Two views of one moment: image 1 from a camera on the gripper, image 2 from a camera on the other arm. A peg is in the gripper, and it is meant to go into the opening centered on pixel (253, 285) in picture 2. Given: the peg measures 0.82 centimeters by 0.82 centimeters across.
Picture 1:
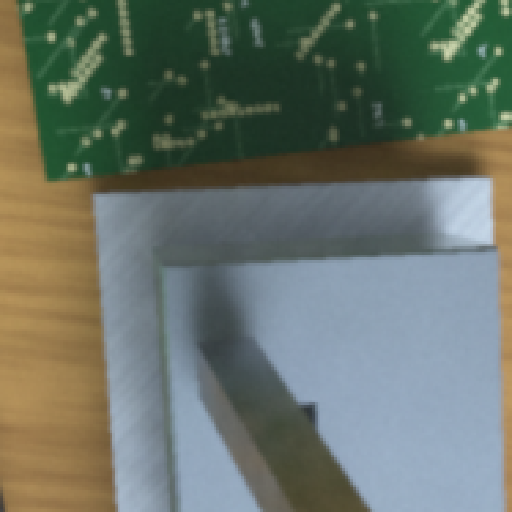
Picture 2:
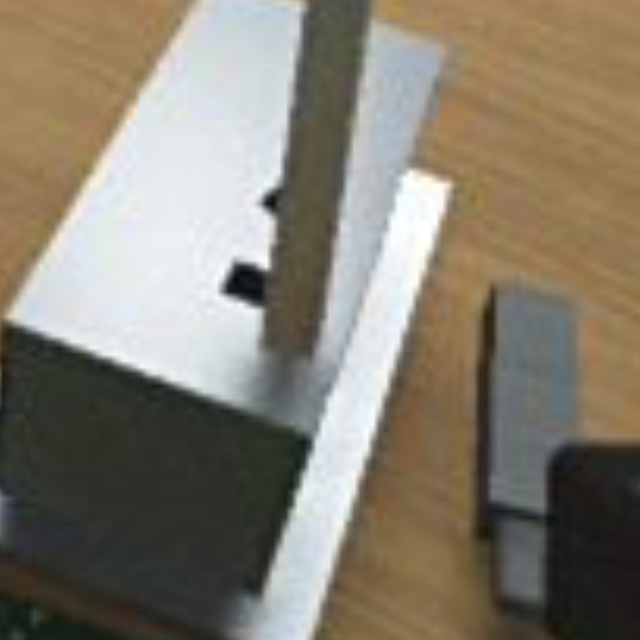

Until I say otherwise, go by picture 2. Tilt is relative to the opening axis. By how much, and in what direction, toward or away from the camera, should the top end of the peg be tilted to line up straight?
16° toward the camera
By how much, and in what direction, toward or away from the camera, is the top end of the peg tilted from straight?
16° away from the camera
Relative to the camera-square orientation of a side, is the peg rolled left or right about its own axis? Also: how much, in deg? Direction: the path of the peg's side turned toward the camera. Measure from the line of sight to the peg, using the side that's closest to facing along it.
Hard to tell from this view: probably between 20° left and 21° right. A closer look or another angle would help.
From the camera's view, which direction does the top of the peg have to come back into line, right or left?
Right
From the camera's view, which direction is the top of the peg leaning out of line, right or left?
Left
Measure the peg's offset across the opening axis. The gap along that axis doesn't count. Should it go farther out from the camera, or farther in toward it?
Farther out from the camera, 11 mm.
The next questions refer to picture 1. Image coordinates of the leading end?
[225, 366]
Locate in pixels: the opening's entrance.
[287, 434]
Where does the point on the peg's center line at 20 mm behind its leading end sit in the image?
[261, 425]
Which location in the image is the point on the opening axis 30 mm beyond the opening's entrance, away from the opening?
[315, 476]
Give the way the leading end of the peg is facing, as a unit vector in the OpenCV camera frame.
[-0.32, -0.43, 0.84]
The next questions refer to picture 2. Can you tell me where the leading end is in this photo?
[290, 341]
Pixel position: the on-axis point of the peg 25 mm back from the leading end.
[312, 187]
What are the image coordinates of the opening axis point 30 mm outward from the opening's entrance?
[293, 137]
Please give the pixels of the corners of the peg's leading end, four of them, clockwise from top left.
[268, 322], [322, 334], [313, 360], [257, 348]
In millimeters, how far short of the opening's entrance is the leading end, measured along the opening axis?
2 mm
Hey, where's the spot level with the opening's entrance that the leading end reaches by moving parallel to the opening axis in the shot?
[287, 349]
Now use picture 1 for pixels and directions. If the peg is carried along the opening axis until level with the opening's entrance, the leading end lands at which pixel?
[224, 365]
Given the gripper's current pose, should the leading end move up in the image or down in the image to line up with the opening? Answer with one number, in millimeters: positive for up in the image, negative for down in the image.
-10
